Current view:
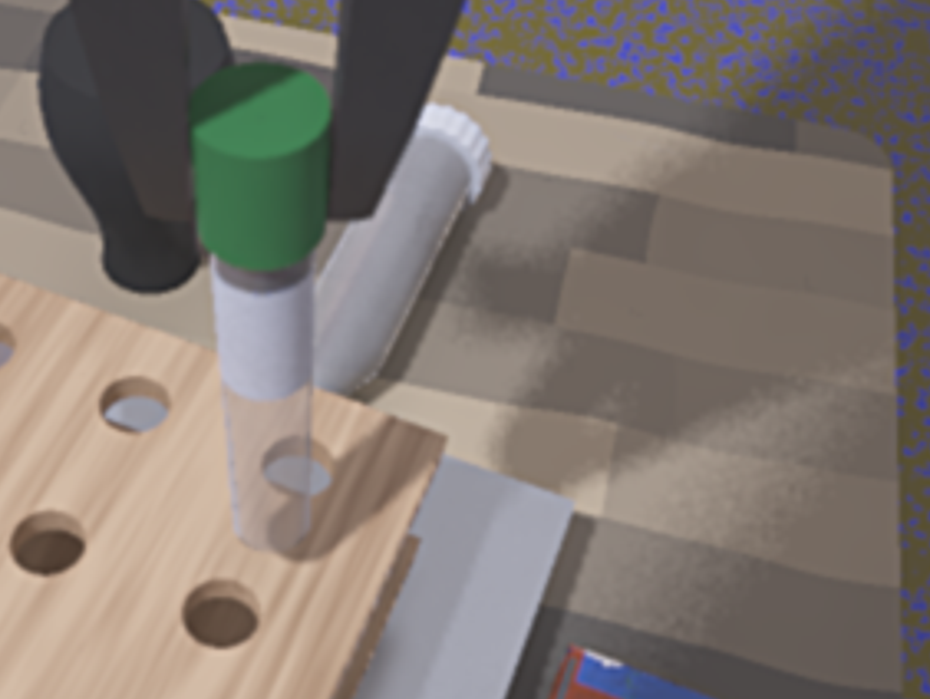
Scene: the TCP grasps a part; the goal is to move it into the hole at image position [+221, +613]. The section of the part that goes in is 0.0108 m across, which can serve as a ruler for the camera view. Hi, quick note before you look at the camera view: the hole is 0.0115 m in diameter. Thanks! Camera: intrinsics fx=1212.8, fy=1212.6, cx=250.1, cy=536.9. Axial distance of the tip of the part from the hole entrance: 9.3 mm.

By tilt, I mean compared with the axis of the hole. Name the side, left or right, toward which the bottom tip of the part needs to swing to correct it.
left
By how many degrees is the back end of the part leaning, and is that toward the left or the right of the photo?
3°, toward the left.
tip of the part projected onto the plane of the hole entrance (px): [269, 556]
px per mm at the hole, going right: 7.0
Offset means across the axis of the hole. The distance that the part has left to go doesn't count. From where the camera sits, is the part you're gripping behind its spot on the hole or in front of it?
Behind
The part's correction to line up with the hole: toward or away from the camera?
Toward
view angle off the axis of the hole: 28°
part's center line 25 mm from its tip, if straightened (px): [278, 415]
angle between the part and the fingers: 3°
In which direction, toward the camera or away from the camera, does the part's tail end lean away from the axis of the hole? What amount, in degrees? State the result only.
0°
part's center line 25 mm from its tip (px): [268, 416]
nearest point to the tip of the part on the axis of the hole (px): [221, 581]
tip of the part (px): [271, 523]
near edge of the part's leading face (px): [270, 553]
